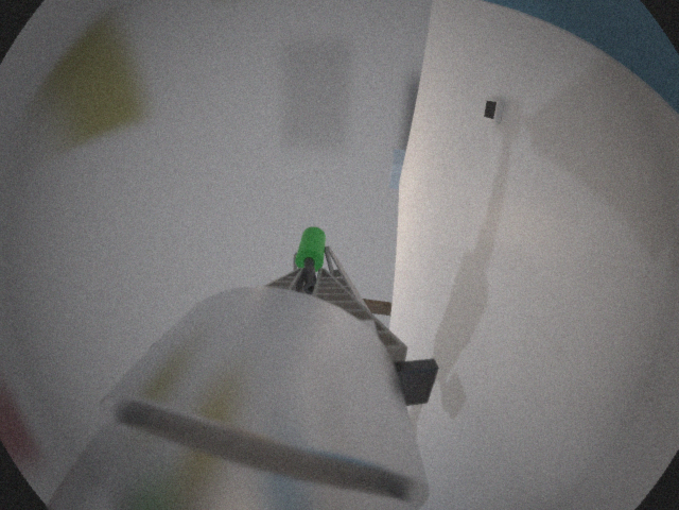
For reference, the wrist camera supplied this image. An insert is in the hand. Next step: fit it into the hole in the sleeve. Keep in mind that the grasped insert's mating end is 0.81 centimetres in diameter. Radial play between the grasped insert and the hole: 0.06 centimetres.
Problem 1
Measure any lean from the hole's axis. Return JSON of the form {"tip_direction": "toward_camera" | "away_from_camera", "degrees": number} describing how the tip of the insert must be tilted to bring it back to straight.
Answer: {"tip_direction": "toward_camera", "degrees": 3.0}
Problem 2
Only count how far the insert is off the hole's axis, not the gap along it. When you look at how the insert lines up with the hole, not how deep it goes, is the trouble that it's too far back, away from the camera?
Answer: No
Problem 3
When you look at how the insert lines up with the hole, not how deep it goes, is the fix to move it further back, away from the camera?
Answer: Yes
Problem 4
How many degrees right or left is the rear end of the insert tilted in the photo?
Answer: 8.9° right.
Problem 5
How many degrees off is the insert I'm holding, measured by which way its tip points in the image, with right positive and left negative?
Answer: -8.9°
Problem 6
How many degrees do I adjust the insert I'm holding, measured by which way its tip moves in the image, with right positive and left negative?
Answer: 8.9°
